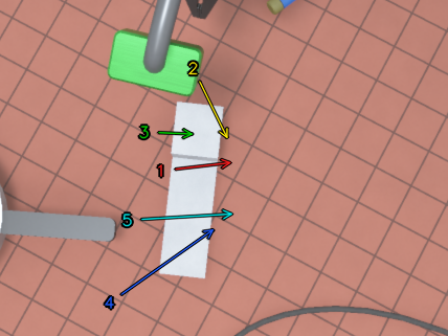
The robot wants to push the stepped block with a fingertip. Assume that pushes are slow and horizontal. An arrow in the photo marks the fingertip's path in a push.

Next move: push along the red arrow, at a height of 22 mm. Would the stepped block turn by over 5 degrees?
No
